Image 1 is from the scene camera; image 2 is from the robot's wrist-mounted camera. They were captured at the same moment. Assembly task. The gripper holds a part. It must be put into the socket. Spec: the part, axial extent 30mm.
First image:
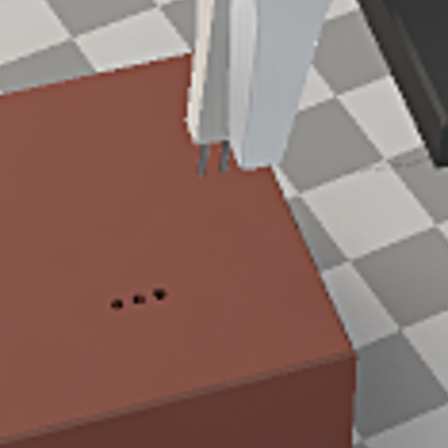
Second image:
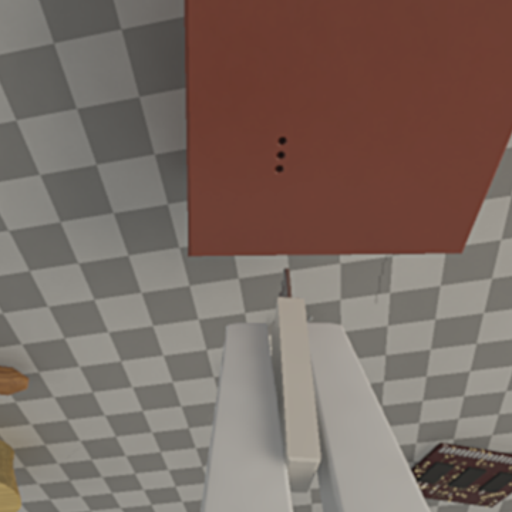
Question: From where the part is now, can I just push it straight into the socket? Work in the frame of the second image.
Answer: No. Tilt the part's rear end 5° to the right and 3° toward the viewer, pivoting on its tip. Move the part 3.5 mm to the right and 9.3 mm toward the viewer. Then guide it straight in.

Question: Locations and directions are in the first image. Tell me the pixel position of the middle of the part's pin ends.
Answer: (222, 169)

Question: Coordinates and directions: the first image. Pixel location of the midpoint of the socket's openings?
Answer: (138, 298)

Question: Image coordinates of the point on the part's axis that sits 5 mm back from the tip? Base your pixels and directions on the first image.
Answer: (227, 139)

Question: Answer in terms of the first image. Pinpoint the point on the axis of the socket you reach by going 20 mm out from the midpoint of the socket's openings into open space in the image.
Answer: (134, 181)

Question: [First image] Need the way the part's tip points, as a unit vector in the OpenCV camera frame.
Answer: [-0.13, 0.53, 0.84]

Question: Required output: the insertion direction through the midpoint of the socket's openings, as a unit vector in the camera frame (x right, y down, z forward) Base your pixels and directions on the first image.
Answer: [-0.04, 0.56, 0.83]

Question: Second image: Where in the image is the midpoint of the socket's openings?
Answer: (280, 155)

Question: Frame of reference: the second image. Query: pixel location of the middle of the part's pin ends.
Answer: (284, 282)

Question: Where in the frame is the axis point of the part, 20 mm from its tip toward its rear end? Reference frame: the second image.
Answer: (292, 397)

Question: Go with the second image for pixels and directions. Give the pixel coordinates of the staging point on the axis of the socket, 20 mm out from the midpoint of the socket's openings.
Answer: (298, 229)

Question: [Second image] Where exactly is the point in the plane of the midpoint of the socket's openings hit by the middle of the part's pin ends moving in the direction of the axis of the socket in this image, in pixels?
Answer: (269, 206)

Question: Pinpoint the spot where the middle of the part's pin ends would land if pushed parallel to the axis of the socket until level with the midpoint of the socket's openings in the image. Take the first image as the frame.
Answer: (222, 284)
